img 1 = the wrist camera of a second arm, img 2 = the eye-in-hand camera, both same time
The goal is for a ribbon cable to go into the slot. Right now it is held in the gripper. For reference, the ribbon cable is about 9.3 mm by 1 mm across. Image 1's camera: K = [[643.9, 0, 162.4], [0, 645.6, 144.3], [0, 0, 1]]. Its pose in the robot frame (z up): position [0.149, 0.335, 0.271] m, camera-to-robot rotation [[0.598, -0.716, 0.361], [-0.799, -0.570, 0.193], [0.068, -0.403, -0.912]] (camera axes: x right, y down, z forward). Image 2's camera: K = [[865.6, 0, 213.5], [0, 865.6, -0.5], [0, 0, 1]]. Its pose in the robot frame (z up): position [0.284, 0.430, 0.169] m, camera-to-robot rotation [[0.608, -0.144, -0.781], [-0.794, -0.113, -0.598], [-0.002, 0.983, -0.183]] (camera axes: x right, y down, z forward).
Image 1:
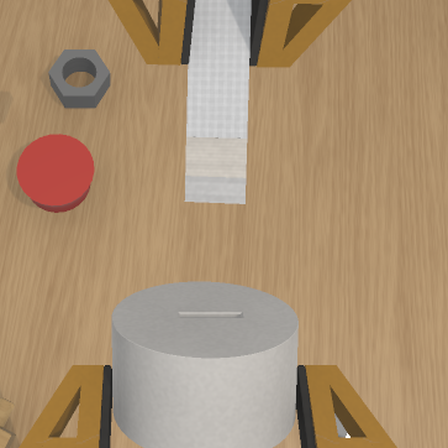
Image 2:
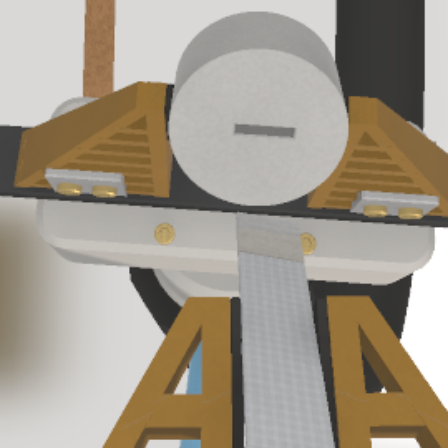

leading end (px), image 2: x=267, y=220
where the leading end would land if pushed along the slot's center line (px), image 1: x=213, y=323
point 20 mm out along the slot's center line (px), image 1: x=212, y=195
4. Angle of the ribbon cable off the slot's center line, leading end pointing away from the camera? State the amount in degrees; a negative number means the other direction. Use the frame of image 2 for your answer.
+4
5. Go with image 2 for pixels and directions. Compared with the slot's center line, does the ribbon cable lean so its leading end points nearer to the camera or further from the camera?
further
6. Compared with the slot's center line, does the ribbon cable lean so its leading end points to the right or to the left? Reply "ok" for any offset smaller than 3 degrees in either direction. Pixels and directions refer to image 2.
ok
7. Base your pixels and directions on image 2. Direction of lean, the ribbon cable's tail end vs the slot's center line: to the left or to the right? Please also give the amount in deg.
2 degrees right
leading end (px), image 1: x=215, y=202
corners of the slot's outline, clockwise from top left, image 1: x=179, y=312, x=240, y=312, x=242, y=316, x=180, y=316
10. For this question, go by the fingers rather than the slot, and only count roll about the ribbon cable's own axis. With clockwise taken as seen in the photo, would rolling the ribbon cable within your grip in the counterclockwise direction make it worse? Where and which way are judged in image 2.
No
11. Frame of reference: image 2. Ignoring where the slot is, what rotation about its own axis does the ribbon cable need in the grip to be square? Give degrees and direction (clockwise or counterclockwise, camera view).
12° counterclockwise
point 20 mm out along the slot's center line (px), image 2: x=268, y=201
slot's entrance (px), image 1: x=210, y=314
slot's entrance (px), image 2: x=264, y=131
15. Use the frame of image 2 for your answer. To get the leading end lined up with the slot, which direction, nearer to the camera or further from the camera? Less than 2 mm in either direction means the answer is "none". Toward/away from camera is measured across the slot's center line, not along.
nearer
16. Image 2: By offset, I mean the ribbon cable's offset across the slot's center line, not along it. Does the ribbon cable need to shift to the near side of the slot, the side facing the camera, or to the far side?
near
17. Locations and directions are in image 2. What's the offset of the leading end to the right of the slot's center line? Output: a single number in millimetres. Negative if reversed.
0
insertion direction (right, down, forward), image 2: [0.03, -0.37, 0.93]
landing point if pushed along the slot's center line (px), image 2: x=263, y=149
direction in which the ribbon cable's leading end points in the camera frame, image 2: [0.00, -0.30, 0.95]
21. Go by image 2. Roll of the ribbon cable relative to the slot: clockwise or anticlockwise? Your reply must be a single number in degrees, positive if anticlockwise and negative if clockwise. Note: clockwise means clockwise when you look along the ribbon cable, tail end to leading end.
-8
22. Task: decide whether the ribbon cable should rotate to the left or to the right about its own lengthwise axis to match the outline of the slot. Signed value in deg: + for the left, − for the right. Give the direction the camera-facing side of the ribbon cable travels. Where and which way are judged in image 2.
+8
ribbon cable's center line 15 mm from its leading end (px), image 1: x=217, y=104
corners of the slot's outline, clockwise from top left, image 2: x=235, y=124, x=294, y=129, x=293, y=138, x=234, y=134
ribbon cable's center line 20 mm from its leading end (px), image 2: x=275, y=305
